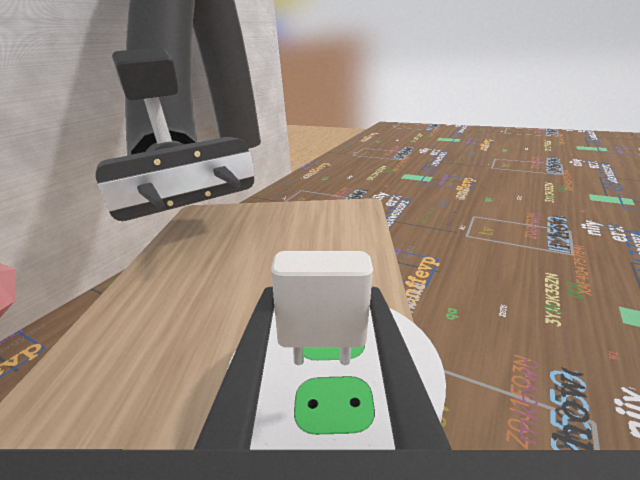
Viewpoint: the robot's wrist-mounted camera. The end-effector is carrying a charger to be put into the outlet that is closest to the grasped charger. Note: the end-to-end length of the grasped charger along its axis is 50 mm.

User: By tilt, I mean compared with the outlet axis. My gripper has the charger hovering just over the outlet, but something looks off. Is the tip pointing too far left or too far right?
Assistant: Too far left.

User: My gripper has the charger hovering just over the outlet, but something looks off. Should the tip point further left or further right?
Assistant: Further right.

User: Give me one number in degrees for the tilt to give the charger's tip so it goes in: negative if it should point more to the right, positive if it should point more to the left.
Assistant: -3°

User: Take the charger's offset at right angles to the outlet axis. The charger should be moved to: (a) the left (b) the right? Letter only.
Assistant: b

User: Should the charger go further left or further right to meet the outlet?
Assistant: right
